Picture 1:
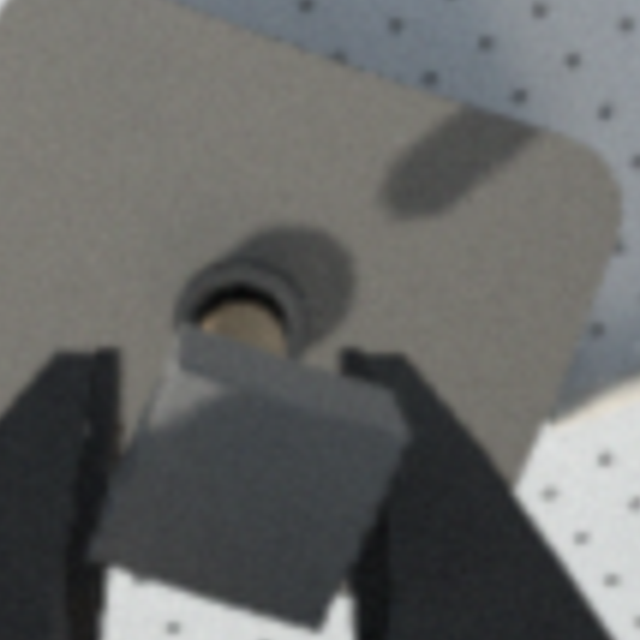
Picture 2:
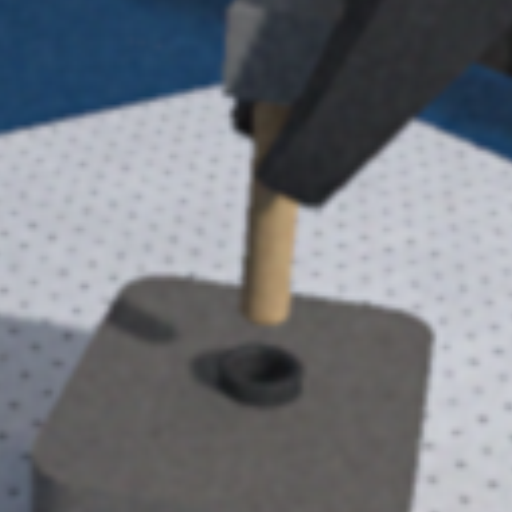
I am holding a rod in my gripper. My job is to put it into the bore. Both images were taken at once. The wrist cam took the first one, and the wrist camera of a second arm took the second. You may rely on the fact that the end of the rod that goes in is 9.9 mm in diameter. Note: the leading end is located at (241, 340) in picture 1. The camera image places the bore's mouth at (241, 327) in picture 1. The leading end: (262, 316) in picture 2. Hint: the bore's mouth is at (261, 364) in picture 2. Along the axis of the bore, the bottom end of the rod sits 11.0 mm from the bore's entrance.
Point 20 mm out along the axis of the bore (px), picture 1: (242, 361)
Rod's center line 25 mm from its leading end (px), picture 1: (243, 388)
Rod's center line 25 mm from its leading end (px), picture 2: (273, 201)
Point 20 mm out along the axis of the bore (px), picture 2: (269, 275)
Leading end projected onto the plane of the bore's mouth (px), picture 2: (258, 364)
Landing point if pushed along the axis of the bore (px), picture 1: (240, 322)
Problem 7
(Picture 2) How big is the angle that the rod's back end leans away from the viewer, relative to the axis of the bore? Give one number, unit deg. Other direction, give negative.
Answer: 0.1
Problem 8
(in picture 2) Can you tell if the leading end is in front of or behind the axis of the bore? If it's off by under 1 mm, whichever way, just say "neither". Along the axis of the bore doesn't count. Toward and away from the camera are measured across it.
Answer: neither
